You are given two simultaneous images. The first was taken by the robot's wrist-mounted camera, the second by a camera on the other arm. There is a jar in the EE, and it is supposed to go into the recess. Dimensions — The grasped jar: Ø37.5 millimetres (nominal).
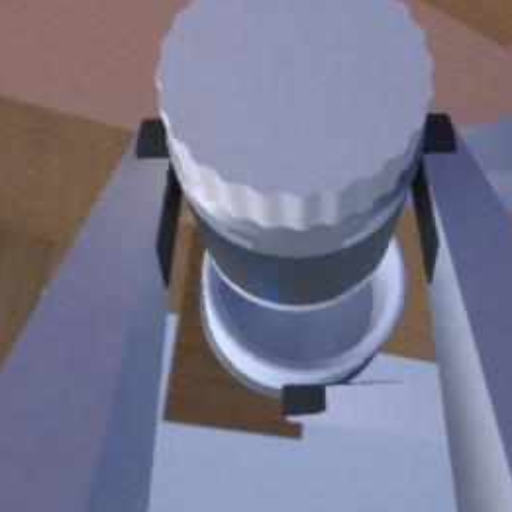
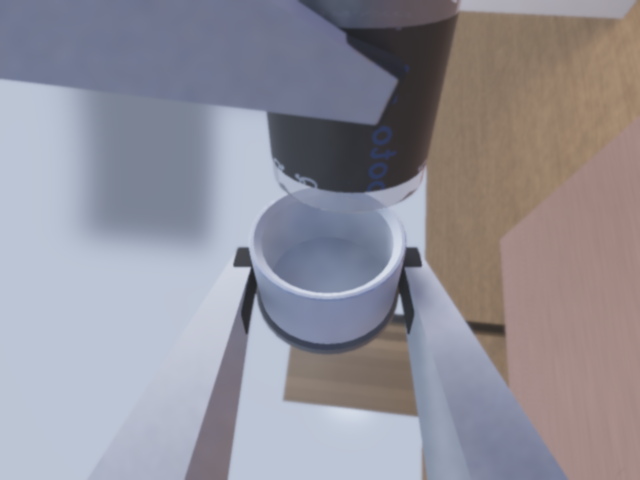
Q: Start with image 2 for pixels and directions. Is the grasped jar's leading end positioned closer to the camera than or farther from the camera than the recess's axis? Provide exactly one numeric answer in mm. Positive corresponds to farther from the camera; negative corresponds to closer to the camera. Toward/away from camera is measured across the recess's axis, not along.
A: 4
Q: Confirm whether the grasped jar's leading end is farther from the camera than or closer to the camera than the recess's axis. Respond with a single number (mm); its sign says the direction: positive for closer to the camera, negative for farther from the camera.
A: -4
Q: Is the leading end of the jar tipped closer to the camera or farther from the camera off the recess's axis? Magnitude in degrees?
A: 5 deg closer
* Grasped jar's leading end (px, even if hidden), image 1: (297, 219)
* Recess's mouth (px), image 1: (305, 270)
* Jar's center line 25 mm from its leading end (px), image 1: (296, 170)
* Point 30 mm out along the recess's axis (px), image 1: (322, 226)
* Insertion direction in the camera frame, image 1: [-0.09, 0.44, 0.89]
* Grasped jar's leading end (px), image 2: (347, 172)
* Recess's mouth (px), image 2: (327, 233)
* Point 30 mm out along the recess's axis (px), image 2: (327, 143)
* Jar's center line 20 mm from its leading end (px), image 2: (351, 93)
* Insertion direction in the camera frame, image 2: [0.00, 0.66, 0.75]
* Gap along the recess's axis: 19 mm
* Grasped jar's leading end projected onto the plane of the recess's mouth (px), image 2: (345, 224)
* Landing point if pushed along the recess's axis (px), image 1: (289, 248)
